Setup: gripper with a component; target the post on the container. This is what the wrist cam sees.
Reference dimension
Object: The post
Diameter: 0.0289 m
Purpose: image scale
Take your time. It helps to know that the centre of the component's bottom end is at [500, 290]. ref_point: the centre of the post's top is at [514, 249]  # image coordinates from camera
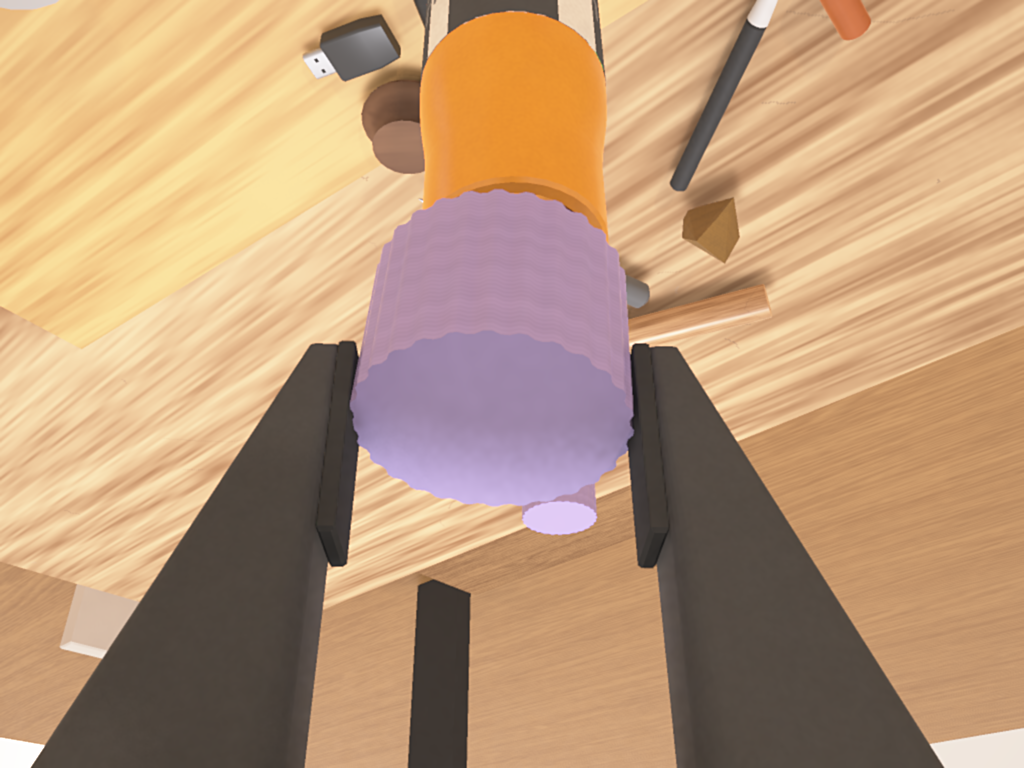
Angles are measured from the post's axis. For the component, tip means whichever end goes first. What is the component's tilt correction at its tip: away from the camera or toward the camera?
The tip needs 6° toward the camera.
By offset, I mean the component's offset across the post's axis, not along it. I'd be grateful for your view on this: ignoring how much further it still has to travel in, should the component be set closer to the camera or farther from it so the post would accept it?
farther
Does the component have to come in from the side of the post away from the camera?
No
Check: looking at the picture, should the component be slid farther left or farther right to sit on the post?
Farther right
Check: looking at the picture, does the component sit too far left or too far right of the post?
Too far left
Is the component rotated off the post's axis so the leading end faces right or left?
right
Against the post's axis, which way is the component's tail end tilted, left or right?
left
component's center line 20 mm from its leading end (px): [493, 398]
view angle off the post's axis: 47°
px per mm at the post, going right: 6.5
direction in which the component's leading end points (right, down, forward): [0.04, -0.77, 0.64]
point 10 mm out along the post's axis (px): [514, 300]
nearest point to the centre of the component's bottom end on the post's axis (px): [515, 311]
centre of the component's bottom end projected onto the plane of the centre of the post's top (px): [500, 228]
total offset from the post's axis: 0.51 cm
